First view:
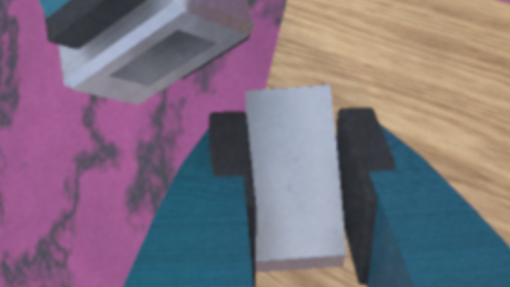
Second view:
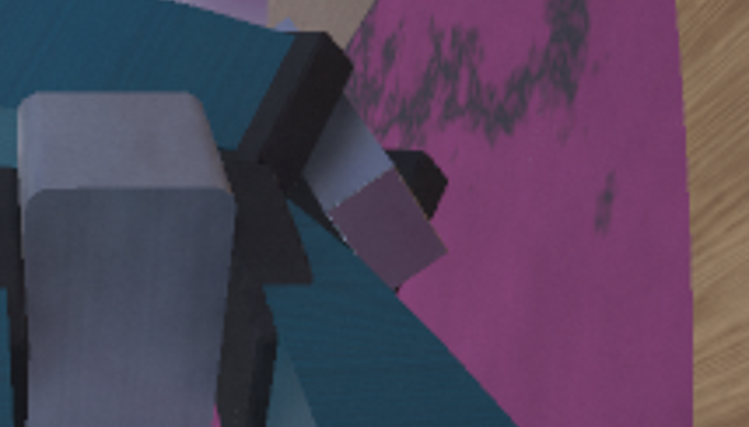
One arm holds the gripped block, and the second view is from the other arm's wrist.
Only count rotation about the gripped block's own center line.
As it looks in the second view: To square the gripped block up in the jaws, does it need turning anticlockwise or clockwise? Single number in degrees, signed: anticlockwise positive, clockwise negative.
6

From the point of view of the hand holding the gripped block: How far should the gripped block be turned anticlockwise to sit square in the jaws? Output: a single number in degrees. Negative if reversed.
-6

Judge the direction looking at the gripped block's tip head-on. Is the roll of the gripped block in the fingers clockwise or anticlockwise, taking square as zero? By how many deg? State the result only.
6 degrees clockwise

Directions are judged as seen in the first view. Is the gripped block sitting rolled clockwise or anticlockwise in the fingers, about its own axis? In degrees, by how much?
6 degrees anticlockwise

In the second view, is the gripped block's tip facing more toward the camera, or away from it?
toward
